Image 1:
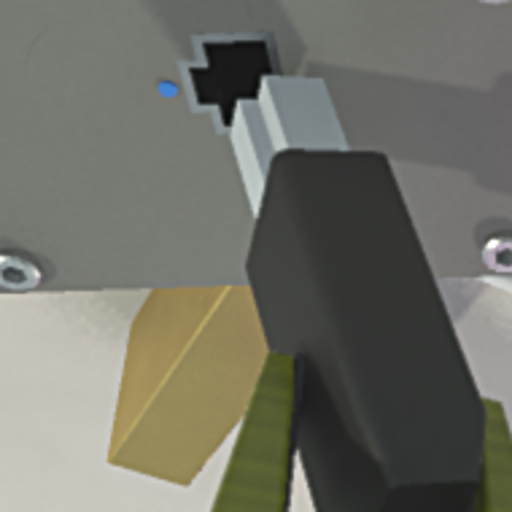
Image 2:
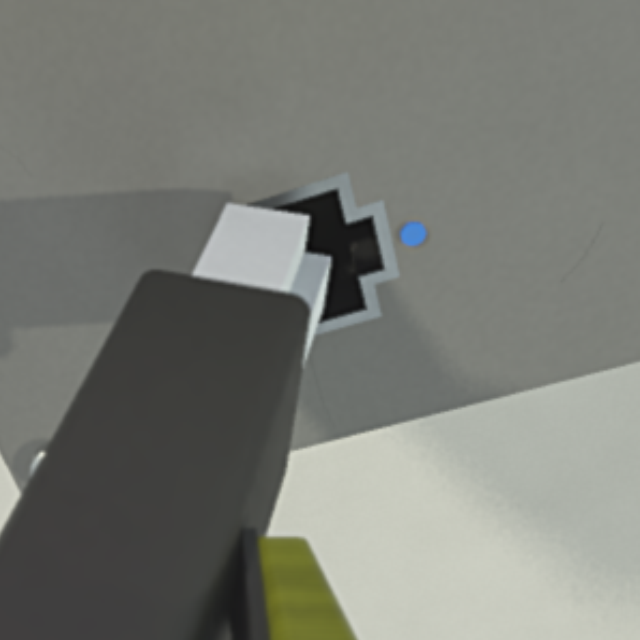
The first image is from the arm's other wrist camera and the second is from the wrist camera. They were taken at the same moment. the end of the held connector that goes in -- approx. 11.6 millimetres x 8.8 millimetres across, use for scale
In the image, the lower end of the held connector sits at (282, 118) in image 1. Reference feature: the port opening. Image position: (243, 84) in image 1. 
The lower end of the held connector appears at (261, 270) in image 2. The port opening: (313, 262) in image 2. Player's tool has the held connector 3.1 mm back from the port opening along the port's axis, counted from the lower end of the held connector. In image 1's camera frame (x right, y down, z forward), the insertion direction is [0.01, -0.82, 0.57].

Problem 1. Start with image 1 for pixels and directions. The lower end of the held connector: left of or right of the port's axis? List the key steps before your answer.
Tip at (282, 118), port at (243, 84)
Gap along the axis ≈ 3.1 mm
Pushed straight in, it lands at (284, 99)
Its miss has a component of 42.4 px right
Scale that way ≈ 9.16 px/mm
Offset = 42.4 / 9.16 = 4.6 mm
Final answer: Right

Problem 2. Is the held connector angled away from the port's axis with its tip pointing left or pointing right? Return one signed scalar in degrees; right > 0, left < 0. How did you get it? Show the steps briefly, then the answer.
Tip at (282, 118)
50 mm back along its center line: (402, 476)
If it were straight, that would be at (239, 500)
The difference has a component of 157.8 px right
At about 11.11 px/mm, that's 157.8 / 11.11 = 14.2 mm
Its rear end leans asin(14.2 / 50) = 16° that way, so its tip points left
Final answer: -16

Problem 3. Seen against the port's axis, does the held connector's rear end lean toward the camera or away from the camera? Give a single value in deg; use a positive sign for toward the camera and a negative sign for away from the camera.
4

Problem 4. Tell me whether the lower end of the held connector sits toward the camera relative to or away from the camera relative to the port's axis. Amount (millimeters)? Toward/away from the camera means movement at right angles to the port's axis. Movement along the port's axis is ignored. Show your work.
Image 1: tip at (282, 118), port at (243, 84)
Image 2: tip at (261, 270), port at (313, 262)
Let g be the gap along the axis, d the offset away from image 1's camera, and s the offset to the right in image 1
s ≈ 4.6 mm
In image 1 it looks 2.9 mm out along the axis: 0.66 g + 0.75 d - 0.02 s = 2.9
In image 2 it looks -0.5 mm out along the axis: 0.47 g - 0.86 d - 0.21 s = -0.5
Solving: g = 3.2 mm, d = 1.2 mm
Final answer: Away, 1.2 mm

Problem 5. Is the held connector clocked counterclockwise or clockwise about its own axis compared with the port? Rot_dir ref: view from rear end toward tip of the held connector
Clockwise

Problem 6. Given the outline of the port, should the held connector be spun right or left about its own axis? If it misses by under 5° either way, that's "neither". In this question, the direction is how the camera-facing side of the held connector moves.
Left
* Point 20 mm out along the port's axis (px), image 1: (225, 216)
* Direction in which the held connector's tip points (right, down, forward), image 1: [-0.29, -0.78, 0.55]
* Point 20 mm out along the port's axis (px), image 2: (343, 390)
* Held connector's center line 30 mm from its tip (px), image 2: (161, 512)
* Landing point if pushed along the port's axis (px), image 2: (258, 253)

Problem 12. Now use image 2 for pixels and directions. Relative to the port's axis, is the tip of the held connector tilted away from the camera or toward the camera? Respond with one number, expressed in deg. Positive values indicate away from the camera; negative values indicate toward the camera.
-1

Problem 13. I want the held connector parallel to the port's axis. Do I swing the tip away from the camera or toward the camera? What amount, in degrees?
Away, 1°
